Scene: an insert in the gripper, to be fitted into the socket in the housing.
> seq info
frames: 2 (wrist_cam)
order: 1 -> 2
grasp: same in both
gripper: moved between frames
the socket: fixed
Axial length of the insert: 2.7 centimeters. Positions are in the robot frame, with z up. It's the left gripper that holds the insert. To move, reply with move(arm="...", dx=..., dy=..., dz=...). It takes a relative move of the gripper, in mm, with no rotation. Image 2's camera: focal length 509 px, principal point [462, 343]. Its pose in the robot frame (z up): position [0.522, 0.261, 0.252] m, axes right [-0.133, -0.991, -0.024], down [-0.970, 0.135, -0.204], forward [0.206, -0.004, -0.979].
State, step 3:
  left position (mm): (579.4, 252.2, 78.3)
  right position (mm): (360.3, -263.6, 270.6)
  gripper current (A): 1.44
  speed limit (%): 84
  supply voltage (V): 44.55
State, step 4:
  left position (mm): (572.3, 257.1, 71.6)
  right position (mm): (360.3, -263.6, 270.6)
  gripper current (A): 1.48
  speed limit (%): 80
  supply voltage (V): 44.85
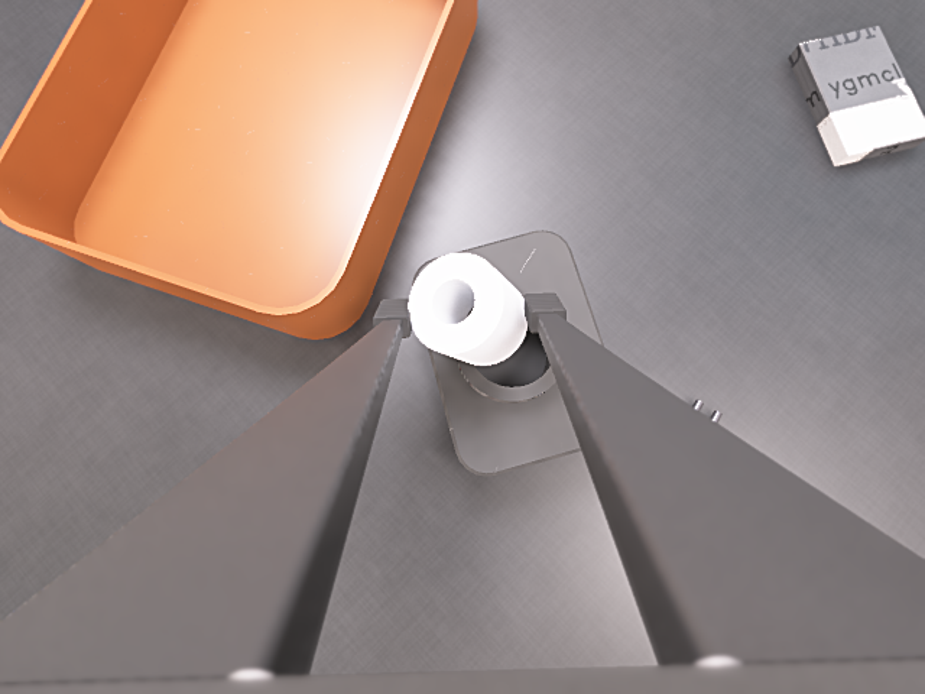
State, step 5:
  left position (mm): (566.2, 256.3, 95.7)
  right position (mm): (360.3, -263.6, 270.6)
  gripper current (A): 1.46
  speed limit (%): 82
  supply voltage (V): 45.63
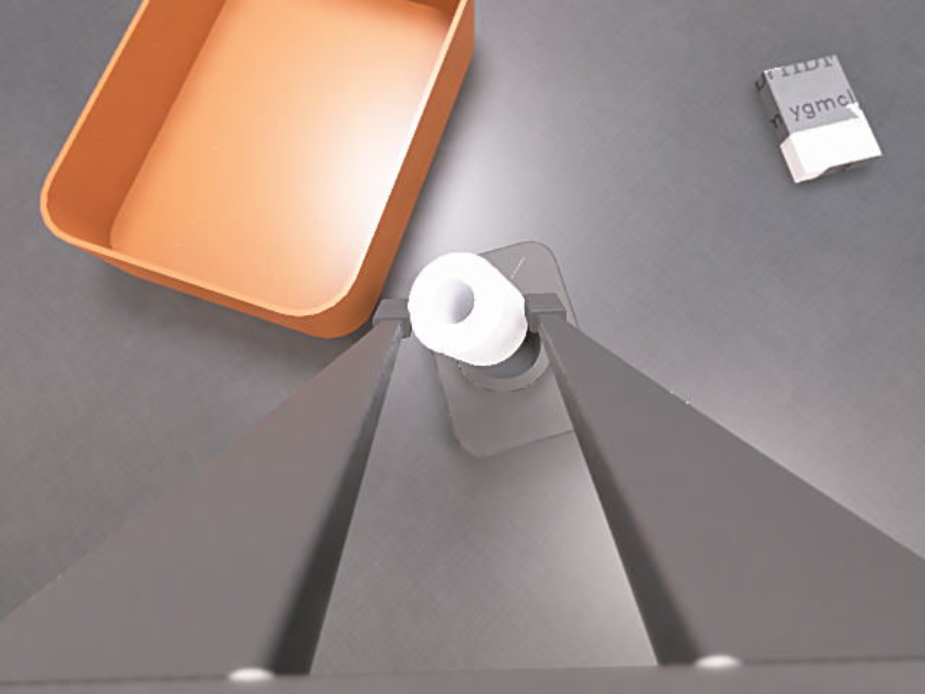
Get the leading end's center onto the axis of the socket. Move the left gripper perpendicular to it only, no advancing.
move(arm="left", dx=-1.3, dy=-7.7, dz=0.0)
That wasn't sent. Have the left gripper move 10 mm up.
move(arm="left", dx=0.0, dy=0.0, dz=10.0)
